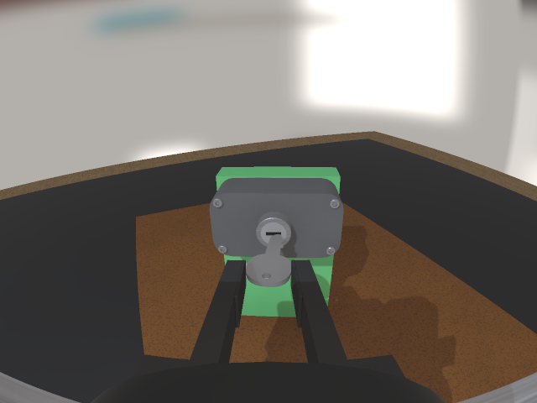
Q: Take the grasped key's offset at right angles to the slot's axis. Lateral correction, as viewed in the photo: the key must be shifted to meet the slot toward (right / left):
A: Left

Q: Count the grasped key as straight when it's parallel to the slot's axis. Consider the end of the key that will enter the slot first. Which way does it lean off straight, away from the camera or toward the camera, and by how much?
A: Toward the camera, 3°

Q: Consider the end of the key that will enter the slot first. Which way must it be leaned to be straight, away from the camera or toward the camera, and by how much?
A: Away from the camera, 3°

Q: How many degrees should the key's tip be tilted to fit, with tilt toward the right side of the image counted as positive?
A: -6°

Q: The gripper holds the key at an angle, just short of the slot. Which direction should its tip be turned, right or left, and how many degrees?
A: Left, 6 degrees

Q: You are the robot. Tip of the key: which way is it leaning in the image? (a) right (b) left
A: a
